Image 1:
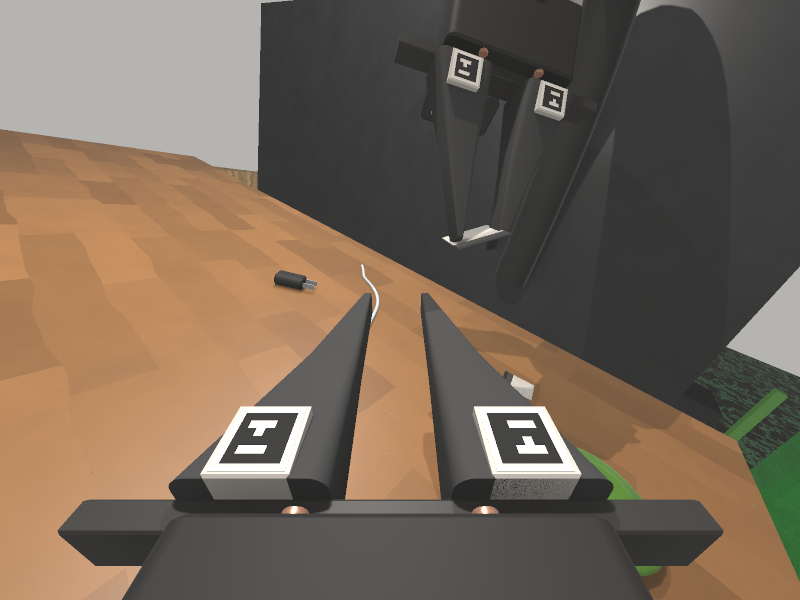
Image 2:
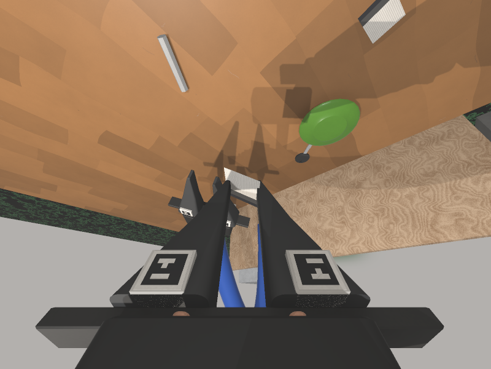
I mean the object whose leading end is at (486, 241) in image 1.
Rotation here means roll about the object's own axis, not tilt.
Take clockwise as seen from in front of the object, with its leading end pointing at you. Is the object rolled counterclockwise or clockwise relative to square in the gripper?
Counterclockwise
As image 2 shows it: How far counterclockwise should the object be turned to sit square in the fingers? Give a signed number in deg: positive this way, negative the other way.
27.7
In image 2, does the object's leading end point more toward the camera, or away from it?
Away
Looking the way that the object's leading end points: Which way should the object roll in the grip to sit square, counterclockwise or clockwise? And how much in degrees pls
Counterclockwise, 27.7 degrees
